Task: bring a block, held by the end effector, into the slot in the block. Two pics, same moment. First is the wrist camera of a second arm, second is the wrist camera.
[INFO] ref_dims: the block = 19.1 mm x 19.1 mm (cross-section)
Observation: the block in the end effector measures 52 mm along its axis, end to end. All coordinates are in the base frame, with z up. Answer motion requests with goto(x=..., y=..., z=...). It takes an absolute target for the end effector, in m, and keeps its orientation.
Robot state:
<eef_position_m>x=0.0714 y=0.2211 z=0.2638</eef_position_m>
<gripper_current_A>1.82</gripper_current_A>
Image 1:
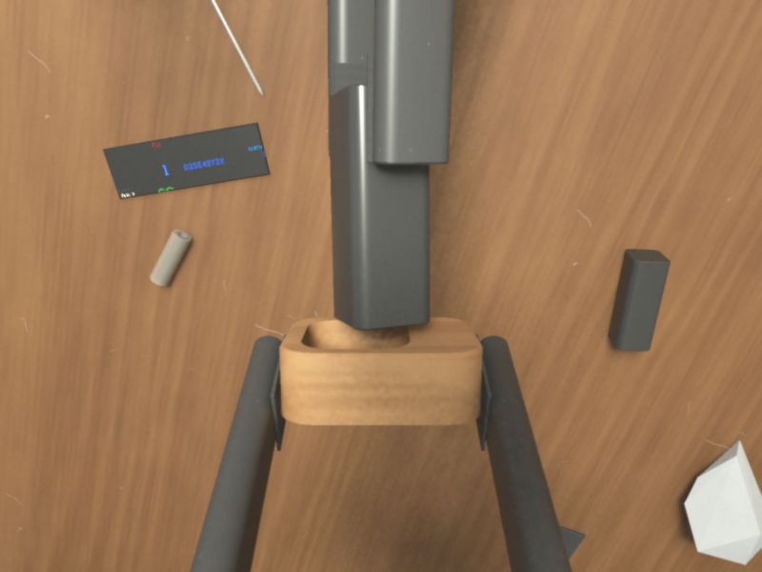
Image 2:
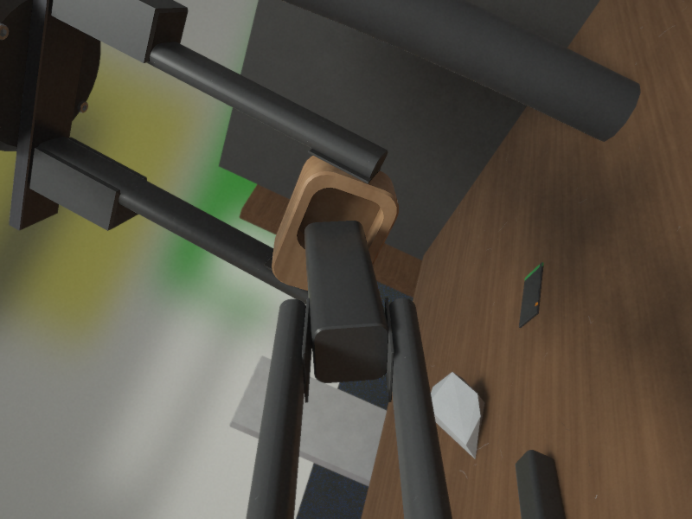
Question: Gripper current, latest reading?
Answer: 1.82 A
